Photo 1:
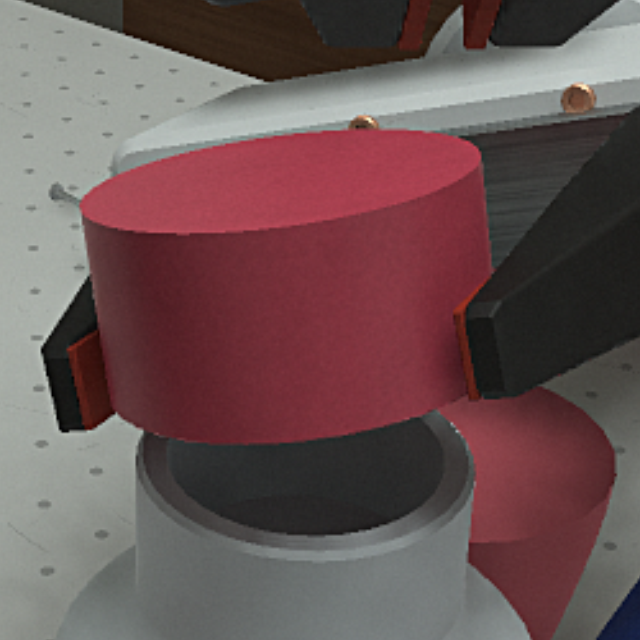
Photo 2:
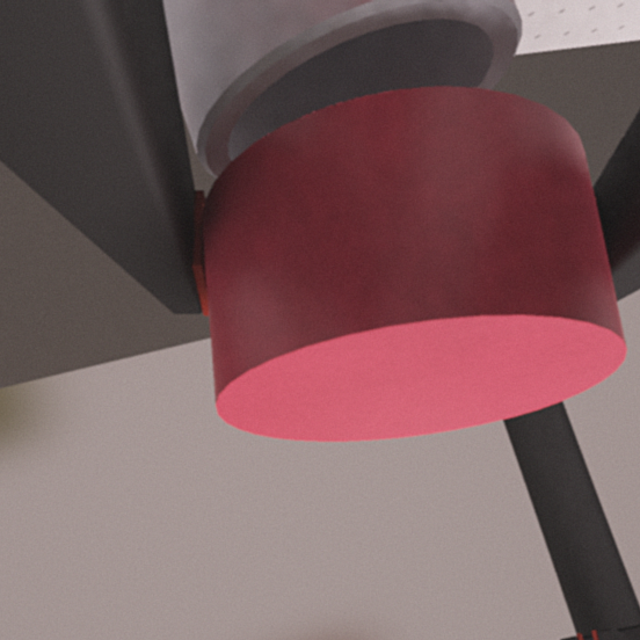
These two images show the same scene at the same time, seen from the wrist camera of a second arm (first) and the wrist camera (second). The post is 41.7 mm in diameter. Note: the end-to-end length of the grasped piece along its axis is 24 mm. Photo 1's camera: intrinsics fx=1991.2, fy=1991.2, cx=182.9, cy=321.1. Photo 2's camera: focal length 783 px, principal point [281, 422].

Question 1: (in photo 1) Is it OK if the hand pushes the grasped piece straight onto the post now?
No. Swing the grasped piece's rear end 9° to the right and 13° toward the viewer, pivoting on its leading end. Shift the grasped piece 0.6 mm to the right and 1.6 mm away from the viewer. Then push it straight on.
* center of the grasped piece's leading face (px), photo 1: [303, 372]
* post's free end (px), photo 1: [305, 453]
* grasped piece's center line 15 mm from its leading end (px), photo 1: [288, 252]
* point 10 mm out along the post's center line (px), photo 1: [308, 384]
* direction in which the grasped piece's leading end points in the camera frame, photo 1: [0.14, 0.95, 0.29]
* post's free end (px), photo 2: [359, 111]
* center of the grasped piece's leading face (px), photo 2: [388, 209]
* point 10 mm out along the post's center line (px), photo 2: [384, 185]
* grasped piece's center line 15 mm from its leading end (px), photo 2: [404, 321]
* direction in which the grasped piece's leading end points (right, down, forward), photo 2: [-0.09, -0.96, 0.25]
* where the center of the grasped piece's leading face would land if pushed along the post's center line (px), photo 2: [356, 118]
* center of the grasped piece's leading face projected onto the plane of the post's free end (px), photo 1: [299, 460]

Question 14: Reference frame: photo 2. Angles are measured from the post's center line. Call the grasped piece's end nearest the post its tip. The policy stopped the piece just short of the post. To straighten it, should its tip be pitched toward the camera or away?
Its tip should be pitched toward the camera.
